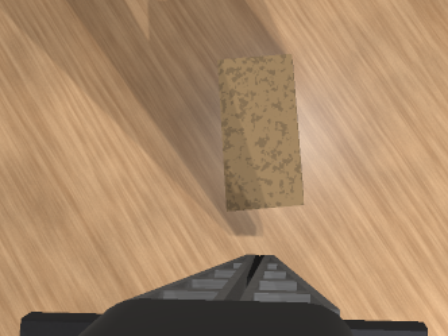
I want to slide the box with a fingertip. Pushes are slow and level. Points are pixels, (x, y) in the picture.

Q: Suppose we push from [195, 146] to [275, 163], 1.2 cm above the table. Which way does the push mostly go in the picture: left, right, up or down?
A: right

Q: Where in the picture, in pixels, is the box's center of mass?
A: [263, 131]

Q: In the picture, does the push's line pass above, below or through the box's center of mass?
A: Below it

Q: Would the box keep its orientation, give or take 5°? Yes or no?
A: No
